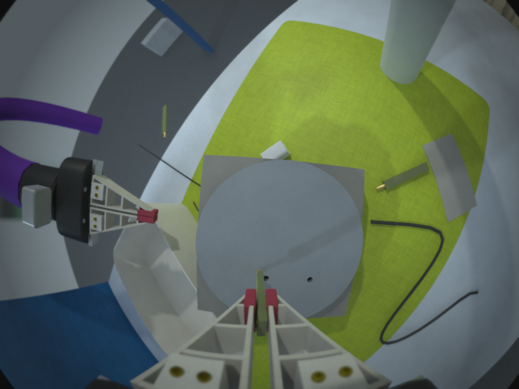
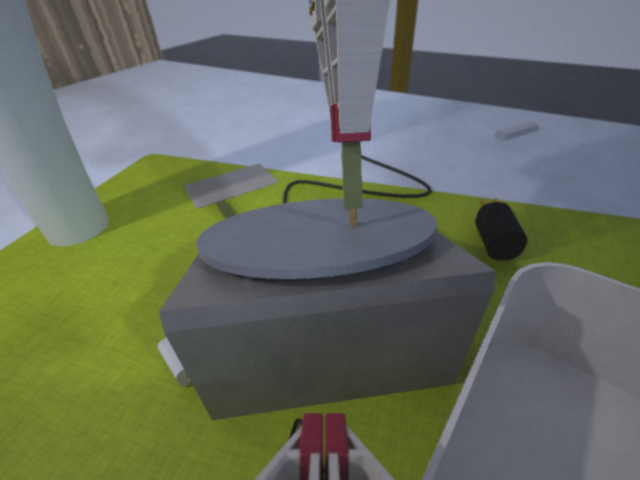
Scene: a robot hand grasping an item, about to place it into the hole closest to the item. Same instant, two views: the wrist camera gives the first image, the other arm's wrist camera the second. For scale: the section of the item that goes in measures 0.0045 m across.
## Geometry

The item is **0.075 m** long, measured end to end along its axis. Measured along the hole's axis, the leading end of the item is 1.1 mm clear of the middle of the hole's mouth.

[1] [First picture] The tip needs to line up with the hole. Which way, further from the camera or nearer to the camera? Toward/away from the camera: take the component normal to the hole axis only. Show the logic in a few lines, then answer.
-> The first picture: tip at (259,271), hole at (265,278)
The second picture: tip at (353,225), hole at (361,223)
Let g be the gap along the axis, d the offset away from the first picture's camera, and s the offset to the right in the first picture
s ≈ -5.5 mm
In the first picture it looks -6.0 mm out along the axis: 0.39 g + 0.92 d + 0.04 s = -6.0
In the second picture it looks -1.0 mm out along the axis: 0.96 g + 0.08 d + 0.27 s = -1.0
Solving: g = 1.1 mm, d = -6.7 mm
=> Further

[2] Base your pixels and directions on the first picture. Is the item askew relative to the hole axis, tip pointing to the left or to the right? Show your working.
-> Tip at (259,271)
50 mm back along its center line: (260,302)
If it were straight, that would be at (258,301)
The difference has a component of 2.3 px to the right
At about 1.71 px/mm, that's 2.3 / 1.71 = 1.3 mm
Its tail end leans asin(1.3 / 50) = 1° that way, so its tip points to the left
=> Left
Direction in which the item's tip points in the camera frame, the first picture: [-0.03, 0.00, 1.00]
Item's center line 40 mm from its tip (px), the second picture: (351,156)
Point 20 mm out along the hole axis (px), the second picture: (360,191)
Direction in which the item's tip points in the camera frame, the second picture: [0.06, 0.96, 0.27]
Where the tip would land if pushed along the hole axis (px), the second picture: (353,227)
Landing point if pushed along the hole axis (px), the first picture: (259,271)

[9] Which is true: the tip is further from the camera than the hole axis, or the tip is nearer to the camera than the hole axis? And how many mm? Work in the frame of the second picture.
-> Nearer, 7.2 mm

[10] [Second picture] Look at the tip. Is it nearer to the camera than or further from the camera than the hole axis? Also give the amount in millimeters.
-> Nearer, 7.2 mm

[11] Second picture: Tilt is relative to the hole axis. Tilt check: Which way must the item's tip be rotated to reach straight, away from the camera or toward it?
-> The tip must be rotated 2° away from the camera.

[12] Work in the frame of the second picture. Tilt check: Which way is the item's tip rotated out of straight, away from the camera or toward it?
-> The tip is rotated 2° toward the camera.
